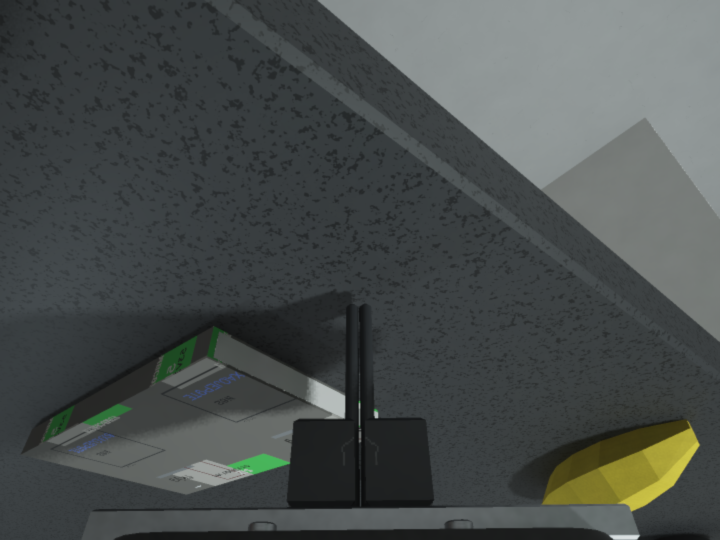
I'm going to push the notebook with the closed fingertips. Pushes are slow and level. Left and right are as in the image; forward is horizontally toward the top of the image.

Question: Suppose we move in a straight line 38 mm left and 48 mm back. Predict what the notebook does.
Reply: It slides along with almost no turn.

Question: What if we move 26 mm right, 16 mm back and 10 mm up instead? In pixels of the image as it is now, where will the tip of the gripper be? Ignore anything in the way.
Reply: (447, 373)
